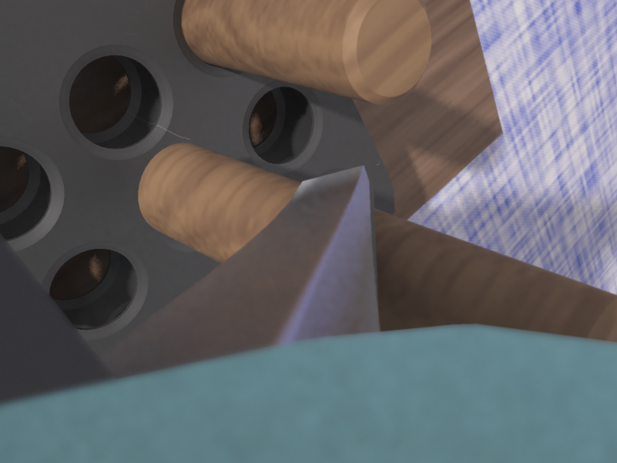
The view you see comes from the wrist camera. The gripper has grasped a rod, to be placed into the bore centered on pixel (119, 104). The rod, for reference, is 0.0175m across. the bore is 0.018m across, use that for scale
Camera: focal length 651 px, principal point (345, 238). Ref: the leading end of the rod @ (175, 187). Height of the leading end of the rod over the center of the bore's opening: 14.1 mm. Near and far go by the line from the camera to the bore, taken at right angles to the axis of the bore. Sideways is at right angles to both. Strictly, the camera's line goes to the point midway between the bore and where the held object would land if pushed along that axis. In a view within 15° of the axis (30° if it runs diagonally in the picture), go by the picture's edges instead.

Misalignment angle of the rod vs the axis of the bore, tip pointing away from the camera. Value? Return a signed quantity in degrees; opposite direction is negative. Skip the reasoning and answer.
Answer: -10
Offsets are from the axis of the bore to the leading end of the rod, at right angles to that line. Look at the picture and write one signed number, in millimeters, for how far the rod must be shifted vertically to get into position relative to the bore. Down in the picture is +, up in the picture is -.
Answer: -9 mm
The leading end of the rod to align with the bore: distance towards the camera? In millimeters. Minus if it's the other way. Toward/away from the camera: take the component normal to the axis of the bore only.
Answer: +11
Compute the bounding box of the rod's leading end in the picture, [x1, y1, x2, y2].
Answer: [140, 148, 206, 224]
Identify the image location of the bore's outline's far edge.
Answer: (158, 125)
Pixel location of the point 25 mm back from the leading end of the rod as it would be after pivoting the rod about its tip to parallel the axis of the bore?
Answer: (241, 226)
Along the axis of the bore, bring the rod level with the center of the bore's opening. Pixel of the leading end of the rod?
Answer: (145, 169)
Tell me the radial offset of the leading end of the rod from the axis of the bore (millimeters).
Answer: 14
